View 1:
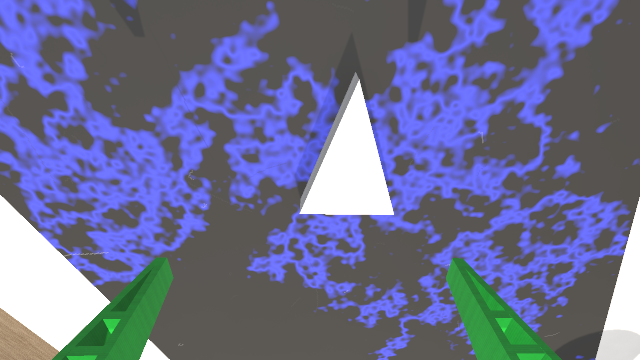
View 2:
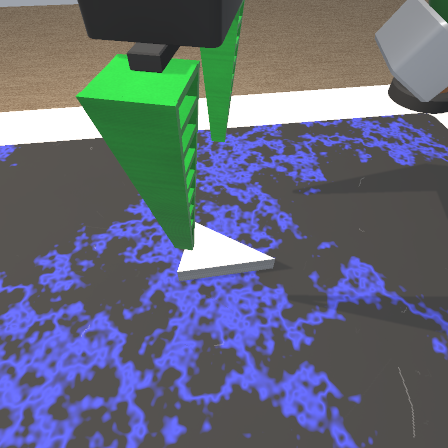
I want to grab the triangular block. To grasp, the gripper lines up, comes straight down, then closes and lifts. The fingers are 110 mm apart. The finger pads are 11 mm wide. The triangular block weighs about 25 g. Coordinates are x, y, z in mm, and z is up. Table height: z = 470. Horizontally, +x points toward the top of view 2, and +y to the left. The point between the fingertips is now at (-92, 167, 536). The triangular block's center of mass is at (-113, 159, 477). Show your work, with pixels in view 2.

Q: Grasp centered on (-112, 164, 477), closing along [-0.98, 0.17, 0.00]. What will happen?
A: Open fingertips: (194, 315) and (221, 207)
Their height above the table: 7 mm
Way in: clear.
The fingers overlap it by 7 mm from their tips.
Width at the pads: 42 mm
Once gripped, the pads press on it about 20° from head-on.
Weight: about 25 g
Center of mass: (215, 254), 5 mm horizontally from the middle of where it's gripped
The pads can hold that.
Answer: It's held firmly, and lifts cleanly.
